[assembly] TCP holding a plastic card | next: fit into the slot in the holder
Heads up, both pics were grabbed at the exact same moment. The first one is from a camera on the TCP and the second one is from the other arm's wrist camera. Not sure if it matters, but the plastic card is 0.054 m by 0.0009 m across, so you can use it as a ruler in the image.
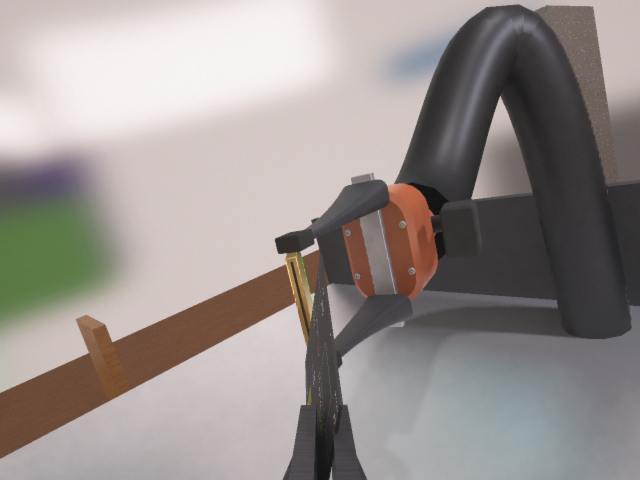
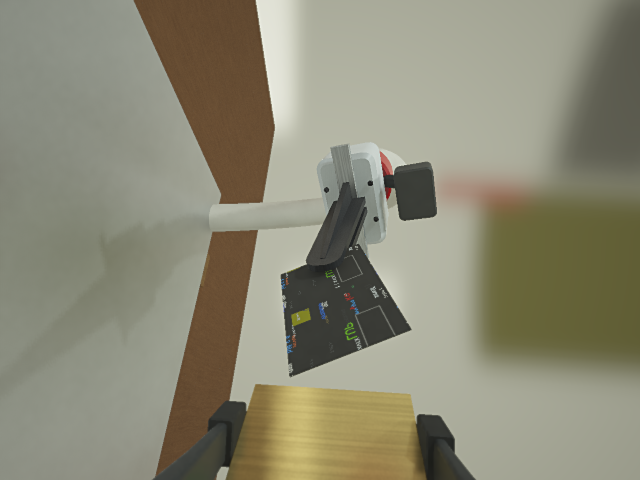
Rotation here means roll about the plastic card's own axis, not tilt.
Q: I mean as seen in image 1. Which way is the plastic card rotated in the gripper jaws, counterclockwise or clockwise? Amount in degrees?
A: Clockwise, 8°
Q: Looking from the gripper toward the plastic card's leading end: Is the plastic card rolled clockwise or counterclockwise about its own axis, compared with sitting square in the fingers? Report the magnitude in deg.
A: Clockwise, 8°
